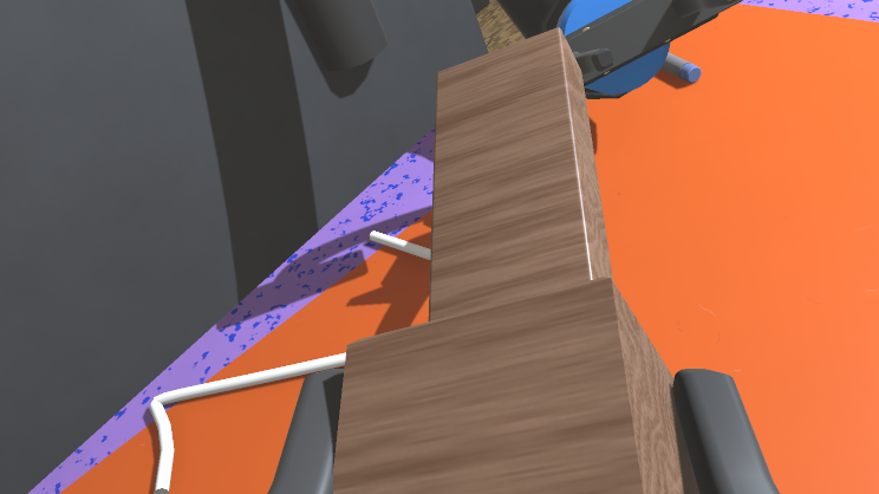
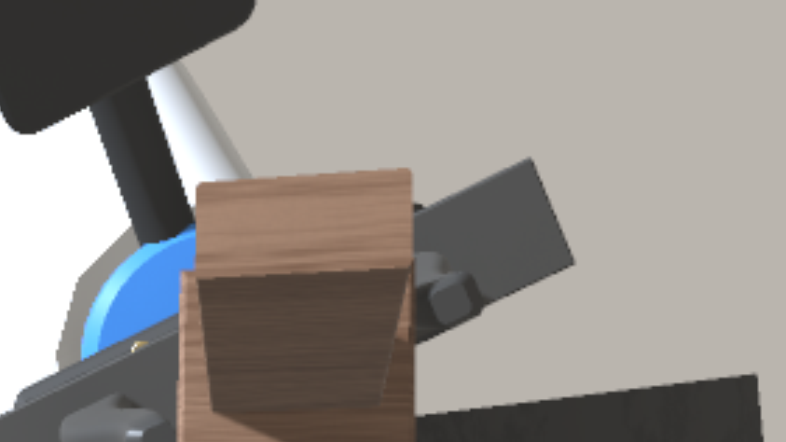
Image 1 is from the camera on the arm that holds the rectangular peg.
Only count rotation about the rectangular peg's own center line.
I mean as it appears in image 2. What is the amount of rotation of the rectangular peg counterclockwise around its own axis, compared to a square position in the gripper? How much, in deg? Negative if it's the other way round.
-25
